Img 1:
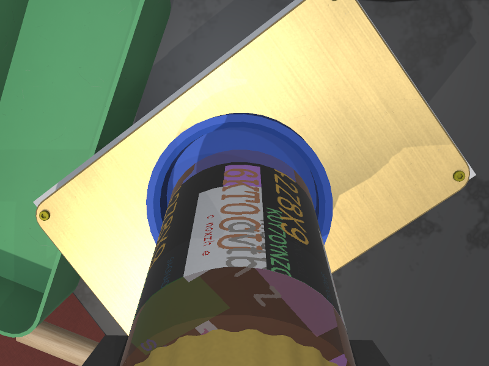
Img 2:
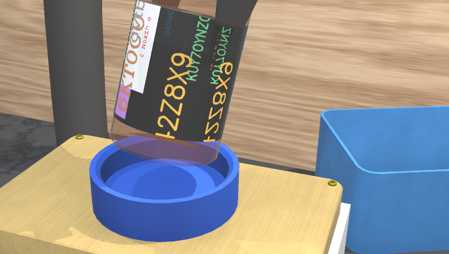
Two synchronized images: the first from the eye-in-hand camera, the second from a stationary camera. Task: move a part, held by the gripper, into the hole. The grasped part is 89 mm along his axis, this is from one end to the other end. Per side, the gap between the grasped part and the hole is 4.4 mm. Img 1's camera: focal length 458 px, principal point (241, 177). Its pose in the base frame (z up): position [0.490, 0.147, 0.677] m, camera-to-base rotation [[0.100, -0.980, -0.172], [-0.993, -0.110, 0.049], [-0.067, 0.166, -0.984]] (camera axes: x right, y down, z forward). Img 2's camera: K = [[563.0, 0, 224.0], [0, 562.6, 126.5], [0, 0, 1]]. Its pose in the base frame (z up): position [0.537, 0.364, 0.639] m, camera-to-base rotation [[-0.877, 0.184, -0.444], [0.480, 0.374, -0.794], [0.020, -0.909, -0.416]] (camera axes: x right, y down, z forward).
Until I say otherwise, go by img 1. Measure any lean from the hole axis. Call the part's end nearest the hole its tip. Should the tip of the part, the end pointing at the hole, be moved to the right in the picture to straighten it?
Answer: Yes
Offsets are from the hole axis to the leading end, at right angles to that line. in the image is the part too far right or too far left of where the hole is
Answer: too far right
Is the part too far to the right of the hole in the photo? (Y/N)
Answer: Y
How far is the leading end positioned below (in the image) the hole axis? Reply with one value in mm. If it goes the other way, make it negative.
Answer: -0.1
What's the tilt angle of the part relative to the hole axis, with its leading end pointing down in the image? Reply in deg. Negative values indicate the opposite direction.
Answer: -17.0
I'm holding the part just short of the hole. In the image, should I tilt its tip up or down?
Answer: Down
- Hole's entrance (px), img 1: (238, 208)
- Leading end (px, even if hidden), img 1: (240, 212)
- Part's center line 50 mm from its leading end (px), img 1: (238, 318)
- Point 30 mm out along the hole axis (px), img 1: (230, 232)
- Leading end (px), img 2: (163, 148)
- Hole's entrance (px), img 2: (165, 163)
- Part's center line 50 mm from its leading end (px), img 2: (187, 39)
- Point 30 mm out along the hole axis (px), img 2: (163, 101)
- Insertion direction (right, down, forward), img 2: [-0.02, 0.91, 0.42]
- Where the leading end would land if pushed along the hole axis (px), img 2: (163, 162)
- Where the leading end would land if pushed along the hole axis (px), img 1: (242, 208)
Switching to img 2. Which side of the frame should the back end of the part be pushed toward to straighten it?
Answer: Left
